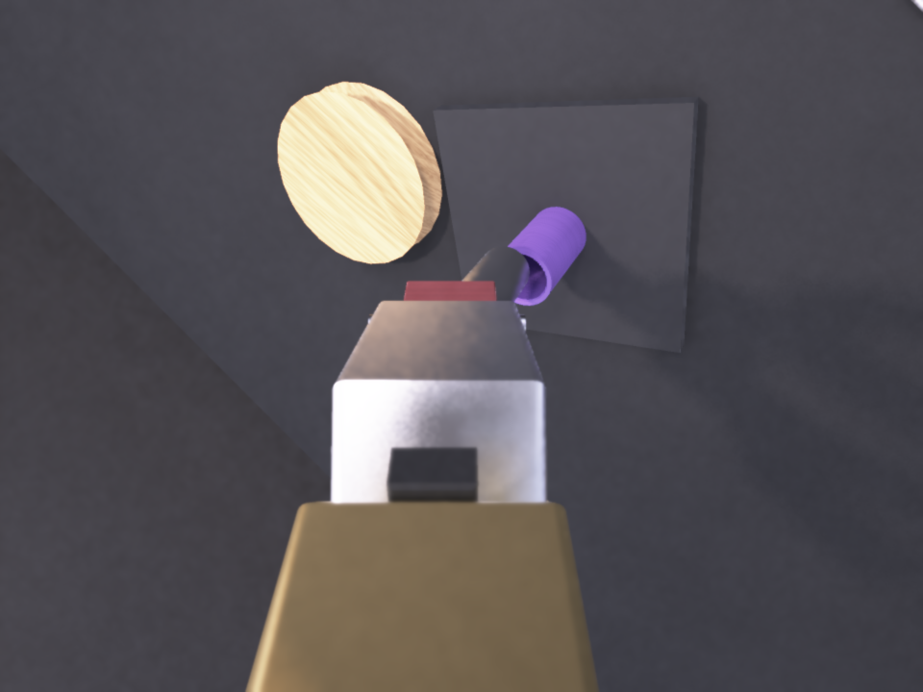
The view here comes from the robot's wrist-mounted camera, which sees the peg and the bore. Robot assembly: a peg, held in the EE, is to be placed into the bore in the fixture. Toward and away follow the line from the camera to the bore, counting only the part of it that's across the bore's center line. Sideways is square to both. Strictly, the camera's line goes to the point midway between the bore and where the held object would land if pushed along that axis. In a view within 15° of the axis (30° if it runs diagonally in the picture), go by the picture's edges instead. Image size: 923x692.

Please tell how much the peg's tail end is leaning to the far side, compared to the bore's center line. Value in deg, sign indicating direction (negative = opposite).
-11

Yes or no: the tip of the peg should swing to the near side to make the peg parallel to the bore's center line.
yes

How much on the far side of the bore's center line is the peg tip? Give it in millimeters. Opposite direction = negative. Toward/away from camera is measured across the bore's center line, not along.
-3.2

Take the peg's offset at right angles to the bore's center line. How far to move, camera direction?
3.2 mm away from the camera.

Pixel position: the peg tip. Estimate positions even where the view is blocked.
(505, 270)

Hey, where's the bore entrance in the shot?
(521, 277)

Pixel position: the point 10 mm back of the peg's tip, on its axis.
(496, 281)

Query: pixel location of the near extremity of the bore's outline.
(535, 262)

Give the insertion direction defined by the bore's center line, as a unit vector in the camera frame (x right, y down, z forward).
[0.47, -0.55, 0.69]

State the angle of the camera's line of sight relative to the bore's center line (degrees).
38°

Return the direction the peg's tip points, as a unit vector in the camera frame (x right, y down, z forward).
[0.34, -0.47, 0.81]

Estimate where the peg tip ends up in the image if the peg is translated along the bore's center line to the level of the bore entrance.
(513, 261)

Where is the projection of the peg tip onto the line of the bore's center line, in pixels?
(513, 287)
